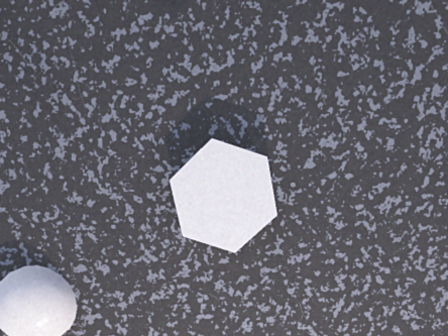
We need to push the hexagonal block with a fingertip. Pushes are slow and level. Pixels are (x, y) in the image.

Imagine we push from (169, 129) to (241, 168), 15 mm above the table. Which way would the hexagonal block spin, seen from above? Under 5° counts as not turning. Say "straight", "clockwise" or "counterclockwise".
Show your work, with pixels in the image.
In the image, it goes mostly right.
The center of mass is at (223, 198).
The push's line passes above the center of mass.
Pushing right, above the center of mass, turns it clockwise.
Answer: clockwise
